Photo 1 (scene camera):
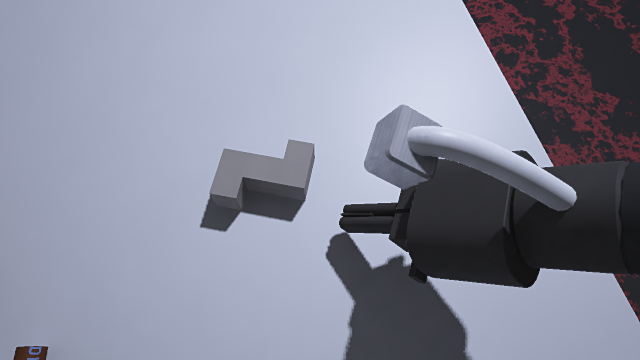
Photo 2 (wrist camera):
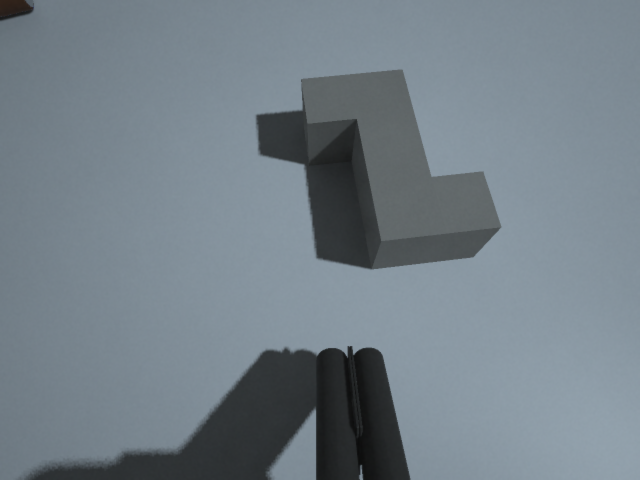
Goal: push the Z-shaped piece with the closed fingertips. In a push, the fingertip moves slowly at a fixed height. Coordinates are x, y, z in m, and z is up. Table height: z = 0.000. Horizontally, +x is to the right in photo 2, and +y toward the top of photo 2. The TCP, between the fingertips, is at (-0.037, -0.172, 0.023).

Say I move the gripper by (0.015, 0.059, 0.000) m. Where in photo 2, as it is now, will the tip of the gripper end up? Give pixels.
(384, 207)

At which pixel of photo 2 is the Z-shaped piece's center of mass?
(387, 168)

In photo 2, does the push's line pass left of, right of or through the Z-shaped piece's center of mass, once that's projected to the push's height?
Through it

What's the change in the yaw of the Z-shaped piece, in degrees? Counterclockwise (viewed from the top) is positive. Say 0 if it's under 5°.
0

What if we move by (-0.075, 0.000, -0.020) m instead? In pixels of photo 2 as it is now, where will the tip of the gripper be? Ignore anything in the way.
(143, 373)

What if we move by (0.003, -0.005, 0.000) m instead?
(358, 383)

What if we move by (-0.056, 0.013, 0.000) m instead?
(183, 327)

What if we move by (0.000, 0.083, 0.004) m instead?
(344, 150)
